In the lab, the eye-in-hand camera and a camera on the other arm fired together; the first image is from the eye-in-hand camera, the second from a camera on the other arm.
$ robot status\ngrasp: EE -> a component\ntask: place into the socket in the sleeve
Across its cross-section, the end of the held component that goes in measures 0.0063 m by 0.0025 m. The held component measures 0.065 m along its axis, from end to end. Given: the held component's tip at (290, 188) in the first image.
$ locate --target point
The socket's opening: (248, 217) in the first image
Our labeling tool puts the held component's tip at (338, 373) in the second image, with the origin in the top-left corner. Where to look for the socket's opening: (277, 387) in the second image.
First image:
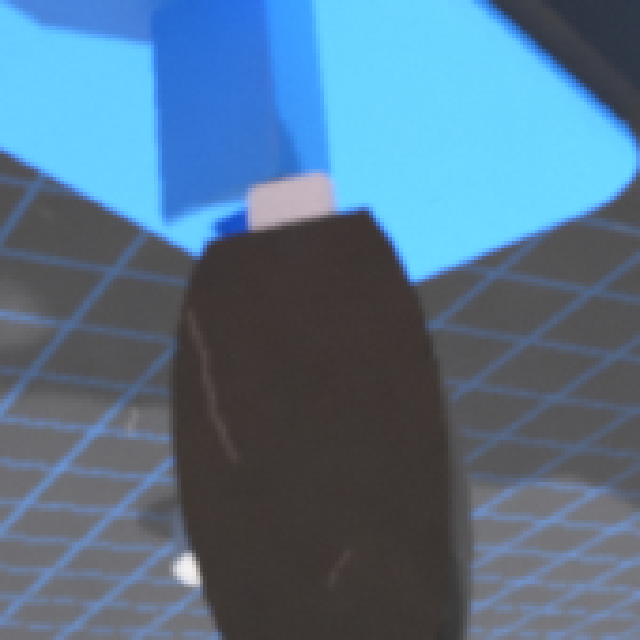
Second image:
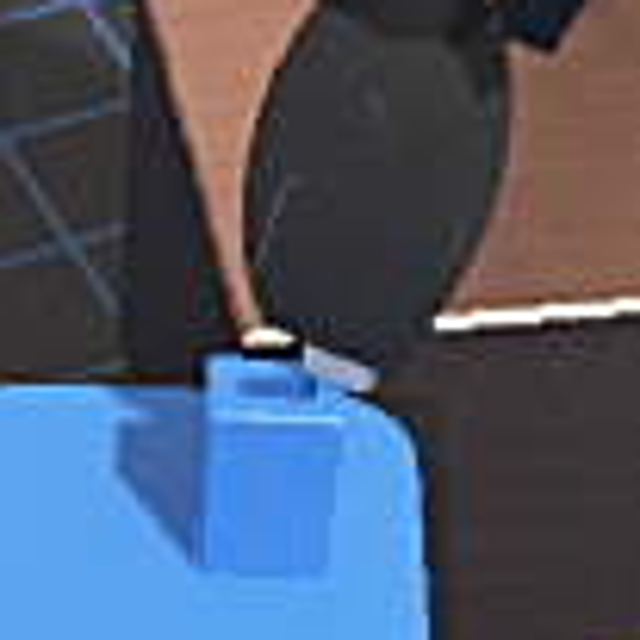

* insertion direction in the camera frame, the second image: [-0.08, 0.64, 0.77]
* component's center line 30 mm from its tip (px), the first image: (340, 584)
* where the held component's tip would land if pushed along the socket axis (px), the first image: (289, 184)
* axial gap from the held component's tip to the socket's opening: 0 mm
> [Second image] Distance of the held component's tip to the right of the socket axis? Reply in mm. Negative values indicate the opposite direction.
5
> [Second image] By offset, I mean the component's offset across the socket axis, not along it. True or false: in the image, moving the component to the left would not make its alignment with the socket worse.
True
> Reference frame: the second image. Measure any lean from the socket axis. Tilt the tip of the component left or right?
Right
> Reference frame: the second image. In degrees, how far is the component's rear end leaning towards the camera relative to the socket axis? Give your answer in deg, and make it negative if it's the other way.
-1
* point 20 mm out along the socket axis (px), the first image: (268, 471)
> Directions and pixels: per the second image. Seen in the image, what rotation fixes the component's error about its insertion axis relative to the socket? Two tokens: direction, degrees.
anticlockwise 24
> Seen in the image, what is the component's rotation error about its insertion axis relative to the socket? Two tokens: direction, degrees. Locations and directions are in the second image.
clockwise 24
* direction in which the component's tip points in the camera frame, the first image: [-0.13, -0.88, 0.45]
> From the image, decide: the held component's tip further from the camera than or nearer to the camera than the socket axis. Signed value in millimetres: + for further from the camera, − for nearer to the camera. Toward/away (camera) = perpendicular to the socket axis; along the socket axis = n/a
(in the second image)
2
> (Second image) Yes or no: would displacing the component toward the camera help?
Yes
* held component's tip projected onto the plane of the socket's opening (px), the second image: (338, 376)
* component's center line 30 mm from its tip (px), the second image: (392, 79)
